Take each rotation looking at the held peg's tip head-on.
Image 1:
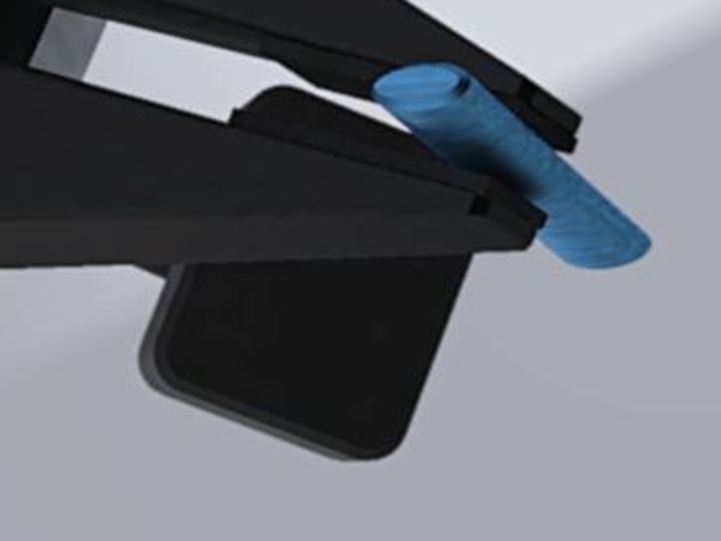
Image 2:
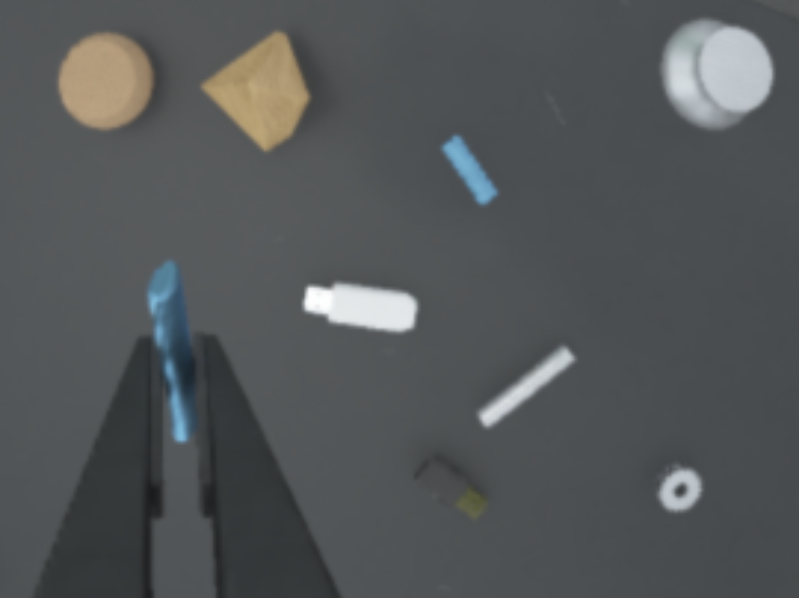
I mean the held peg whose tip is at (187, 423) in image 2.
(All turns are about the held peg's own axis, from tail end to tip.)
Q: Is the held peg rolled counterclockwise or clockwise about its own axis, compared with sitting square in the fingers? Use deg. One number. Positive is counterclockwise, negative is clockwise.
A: 14.9
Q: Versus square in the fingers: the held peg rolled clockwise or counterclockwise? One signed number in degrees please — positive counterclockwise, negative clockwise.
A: 14.9
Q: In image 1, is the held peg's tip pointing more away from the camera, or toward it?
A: Toward
